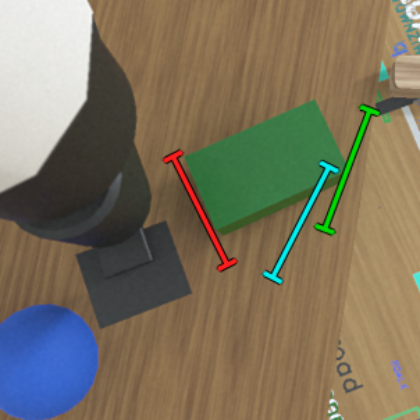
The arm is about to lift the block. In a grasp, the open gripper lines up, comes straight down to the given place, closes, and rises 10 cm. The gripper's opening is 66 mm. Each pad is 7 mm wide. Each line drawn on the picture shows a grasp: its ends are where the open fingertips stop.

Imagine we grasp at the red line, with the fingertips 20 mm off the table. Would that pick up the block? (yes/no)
yes
